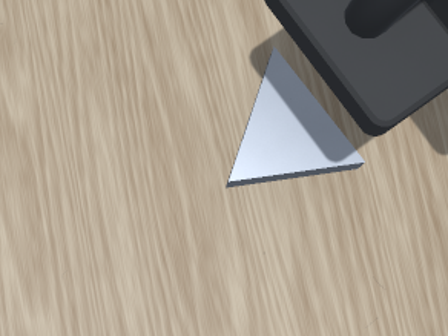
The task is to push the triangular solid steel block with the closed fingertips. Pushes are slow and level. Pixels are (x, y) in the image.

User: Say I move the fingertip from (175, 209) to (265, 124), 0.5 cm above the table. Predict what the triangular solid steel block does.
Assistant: It slides along with almost no turn.
